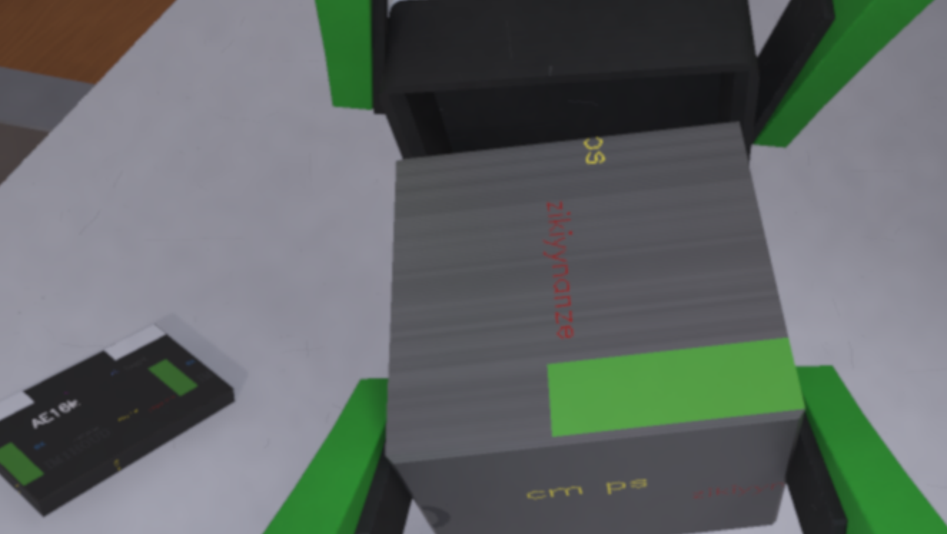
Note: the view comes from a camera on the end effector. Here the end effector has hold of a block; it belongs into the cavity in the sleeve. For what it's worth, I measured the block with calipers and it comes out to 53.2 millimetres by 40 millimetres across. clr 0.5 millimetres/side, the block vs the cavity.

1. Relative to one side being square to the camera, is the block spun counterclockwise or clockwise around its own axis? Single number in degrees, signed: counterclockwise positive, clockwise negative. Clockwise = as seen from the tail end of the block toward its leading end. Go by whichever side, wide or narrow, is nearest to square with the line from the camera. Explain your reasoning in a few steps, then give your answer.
Across its leading end, its midline runs from (429, 234) to (726, 201)
Square to the camera, that would run from (429, 232) to (726, 203)
So it's rolled about 1° counterclockwise
=> 1

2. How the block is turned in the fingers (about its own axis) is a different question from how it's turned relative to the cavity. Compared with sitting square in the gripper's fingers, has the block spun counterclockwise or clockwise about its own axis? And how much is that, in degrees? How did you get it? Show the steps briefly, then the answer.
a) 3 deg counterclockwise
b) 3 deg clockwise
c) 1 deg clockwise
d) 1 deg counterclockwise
Across its leading end, its midline runs from (429, 234) to (726, 201)
Square in the fingers, that would run from (428, 229) to (725, 206)
So it's rolled about 3° counterclockwise
=> a

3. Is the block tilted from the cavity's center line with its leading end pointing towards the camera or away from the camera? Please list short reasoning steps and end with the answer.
If it were straight, the block would be seen about 55° from end-on
It's seen about 51° from end-on
Its tail end leans 55 - 51 = 4° towards the camera, so its leading end points away from the camera
=> away

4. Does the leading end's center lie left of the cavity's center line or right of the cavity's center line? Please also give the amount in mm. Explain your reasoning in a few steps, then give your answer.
Leading end at (578, 217), cavity at (579, 169)
Gap along the axis ≈ 12.6 mm
Pushed straight in, it lands at (577, 159)
Its miss has a component of 1.9 px left
Scale that way ≈ 5.55 px/mm
Offset = 1.9 / 5.55 = 0.3 mm
=> left, 0.3 mm

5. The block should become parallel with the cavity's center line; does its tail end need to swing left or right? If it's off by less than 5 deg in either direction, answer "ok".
ok

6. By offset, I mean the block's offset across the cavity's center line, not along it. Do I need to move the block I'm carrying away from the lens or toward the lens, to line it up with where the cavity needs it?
I need to move it away from the lens.
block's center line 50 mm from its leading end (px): (604, 488)
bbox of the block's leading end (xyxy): [403, 122, 732, 295]
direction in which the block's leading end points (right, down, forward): [-0.09, -0.84, 0.54]
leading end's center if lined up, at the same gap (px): (580, 227)
